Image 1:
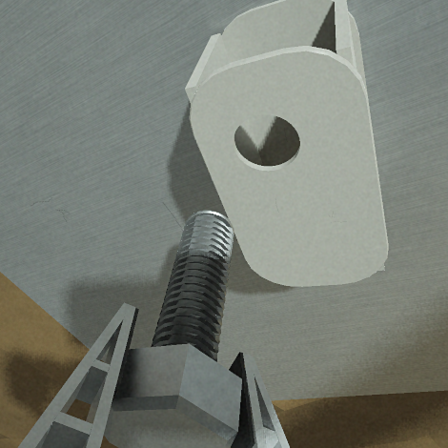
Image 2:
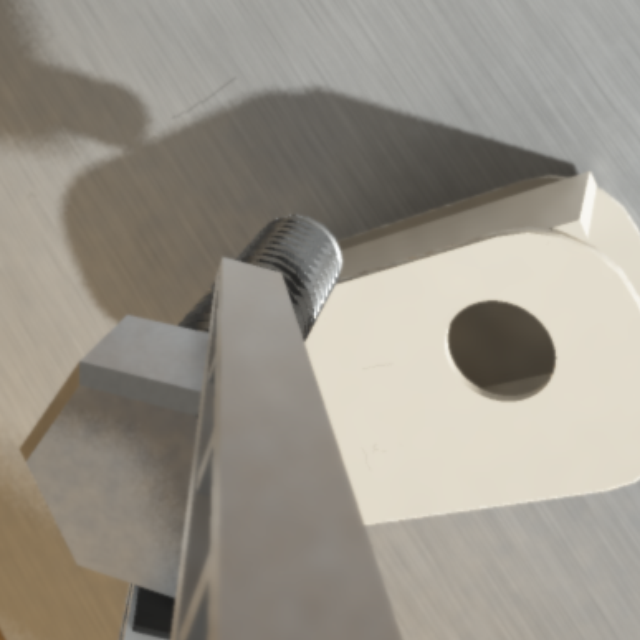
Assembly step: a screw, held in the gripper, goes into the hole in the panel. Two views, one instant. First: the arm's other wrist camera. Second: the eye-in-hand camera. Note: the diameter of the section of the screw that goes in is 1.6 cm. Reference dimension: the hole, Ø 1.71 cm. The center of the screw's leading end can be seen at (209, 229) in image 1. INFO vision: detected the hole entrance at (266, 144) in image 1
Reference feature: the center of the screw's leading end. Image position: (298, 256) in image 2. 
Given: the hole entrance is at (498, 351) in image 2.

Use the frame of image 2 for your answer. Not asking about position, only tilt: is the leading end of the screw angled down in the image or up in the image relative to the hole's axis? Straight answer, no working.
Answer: Up

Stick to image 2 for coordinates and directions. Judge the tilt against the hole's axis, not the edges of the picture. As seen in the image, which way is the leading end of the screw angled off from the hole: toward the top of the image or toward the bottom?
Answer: top

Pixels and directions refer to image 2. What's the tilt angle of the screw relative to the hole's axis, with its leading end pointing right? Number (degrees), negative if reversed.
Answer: -6

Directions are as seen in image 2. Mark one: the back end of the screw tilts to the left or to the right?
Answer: right

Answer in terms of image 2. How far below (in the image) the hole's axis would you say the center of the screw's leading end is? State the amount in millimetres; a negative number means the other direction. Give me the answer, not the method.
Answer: -11

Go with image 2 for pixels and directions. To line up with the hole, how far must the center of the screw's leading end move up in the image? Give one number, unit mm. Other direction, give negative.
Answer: -11
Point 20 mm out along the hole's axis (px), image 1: (257, 193)
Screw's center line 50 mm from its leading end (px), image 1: (180, 369)
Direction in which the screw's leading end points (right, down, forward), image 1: [0.16, -0.58, 0.80]
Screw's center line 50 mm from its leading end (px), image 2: (192, 409)
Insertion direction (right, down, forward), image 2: [0.43, -0.16, 0.89]
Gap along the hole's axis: 1 mm
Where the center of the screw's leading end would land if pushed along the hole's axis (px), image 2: (300, 254)
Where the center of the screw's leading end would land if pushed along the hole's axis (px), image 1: (210, 227)

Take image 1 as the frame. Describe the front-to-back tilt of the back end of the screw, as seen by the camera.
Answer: Leaning toward the camera

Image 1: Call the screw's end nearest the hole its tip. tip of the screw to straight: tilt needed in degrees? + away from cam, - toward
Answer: -6°
